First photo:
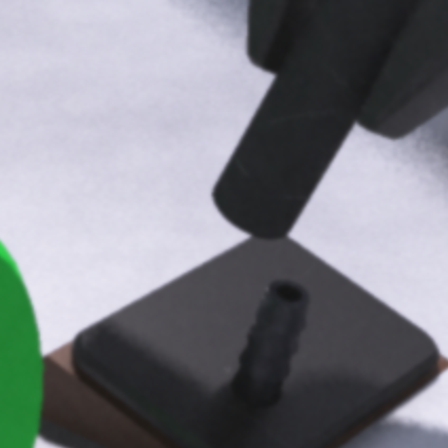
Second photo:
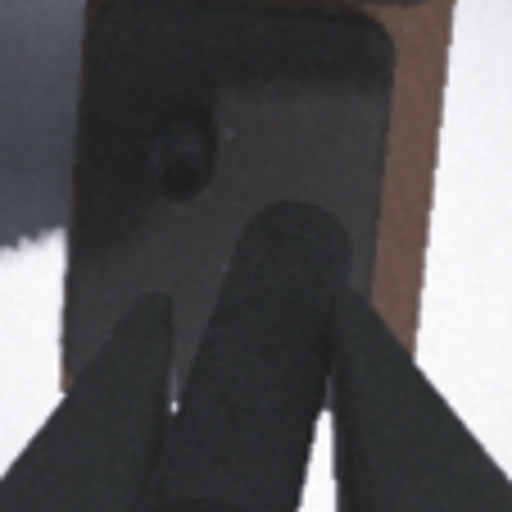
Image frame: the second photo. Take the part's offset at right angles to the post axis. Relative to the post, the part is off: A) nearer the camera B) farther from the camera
B

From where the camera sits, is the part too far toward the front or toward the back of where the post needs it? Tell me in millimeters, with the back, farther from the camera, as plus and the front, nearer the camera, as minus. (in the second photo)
+6 mm

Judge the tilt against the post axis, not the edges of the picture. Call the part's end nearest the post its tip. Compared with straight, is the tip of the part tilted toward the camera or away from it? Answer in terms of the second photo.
The tip is tilted 6° toward the camera.

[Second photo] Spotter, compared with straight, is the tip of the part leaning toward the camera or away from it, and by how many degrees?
Toward the camera, 6°

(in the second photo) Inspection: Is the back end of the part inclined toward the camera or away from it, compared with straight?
The back end is inclined 6° away from the camera.

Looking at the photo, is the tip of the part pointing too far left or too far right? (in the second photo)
It's pointing too far right.

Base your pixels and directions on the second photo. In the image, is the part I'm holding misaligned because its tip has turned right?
Yes

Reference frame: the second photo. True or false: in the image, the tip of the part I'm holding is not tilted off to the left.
True

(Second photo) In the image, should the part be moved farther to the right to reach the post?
No

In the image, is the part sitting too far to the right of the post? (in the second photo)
Yes

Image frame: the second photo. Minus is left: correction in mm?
-11 mm
